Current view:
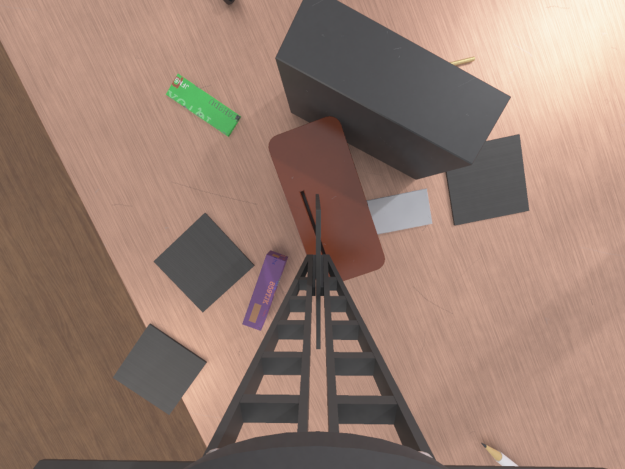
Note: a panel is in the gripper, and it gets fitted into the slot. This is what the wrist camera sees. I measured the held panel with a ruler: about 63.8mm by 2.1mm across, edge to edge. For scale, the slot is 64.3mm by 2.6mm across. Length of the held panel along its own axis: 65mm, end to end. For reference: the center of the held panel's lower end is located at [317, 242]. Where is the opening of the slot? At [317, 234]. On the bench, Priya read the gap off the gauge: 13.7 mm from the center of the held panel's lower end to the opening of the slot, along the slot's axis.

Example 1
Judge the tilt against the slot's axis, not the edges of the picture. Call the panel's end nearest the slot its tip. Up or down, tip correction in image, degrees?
Down 8°
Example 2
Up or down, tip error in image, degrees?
Up 8°
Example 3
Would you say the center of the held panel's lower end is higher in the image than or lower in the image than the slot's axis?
lower
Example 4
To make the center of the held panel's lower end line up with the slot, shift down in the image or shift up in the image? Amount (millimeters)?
up, 4 mm
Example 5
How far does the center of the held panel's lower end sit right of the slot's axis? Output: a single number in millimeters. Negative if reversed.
0
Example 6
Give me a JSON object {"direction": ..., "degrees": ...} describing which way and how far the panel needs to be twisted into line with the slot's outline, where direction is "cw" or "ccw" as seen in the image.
{"direction": "ccw", "degrees": 19}
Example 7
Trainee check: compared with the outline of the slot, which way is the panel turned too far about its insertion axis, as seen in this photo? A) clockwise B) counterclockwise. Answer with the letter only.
A
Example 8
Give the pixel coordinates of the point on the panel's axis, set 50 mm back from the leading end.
[318, 270]
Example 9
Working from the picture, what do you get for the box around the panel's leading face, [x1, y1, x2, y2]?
[315, 194, 318, 286]
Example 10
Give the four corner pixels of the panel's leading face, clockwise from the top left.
[315, 194], [318, 194], [318, 286], [315, 286]
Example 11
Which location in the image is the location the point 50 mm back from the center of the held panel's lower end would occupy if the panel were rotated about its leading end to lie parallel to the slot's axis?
[317, 256]
